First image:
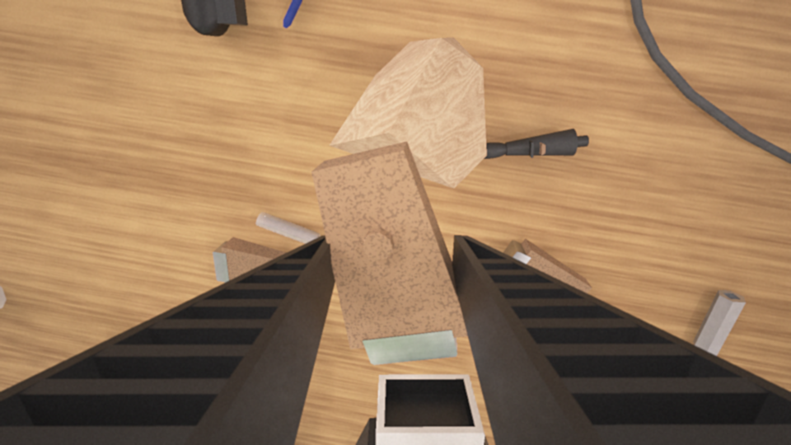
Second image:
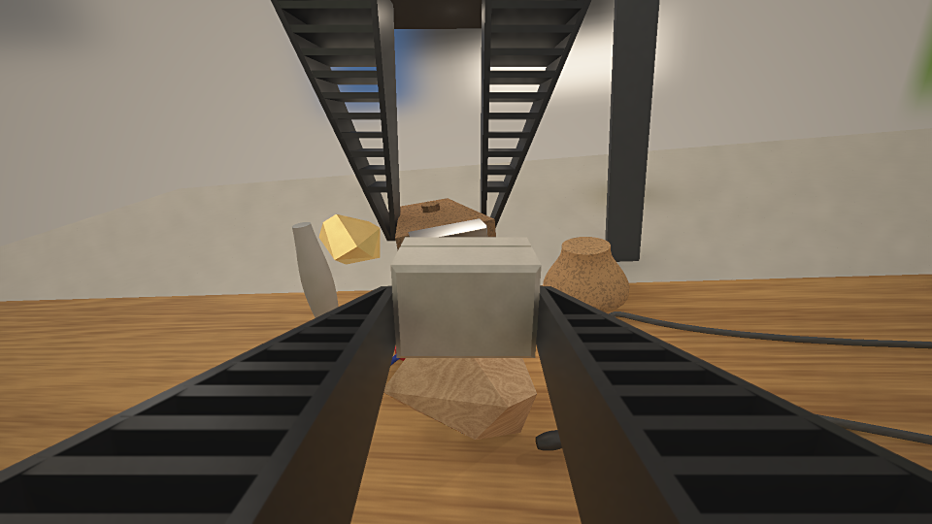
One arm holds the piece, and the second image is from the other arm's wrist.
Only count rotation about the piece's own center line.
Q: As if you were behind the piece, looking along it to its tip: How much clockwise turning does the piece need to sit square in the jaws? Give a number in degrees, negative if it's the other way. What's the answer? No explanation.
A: -7

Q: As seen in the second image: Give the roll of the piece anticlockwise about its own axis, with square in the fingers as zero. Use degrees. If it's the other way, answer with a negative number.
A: 7

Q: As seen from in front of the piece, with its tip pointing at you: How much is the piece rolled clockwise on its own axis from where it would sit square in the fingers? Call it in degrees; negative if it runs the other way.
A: -7
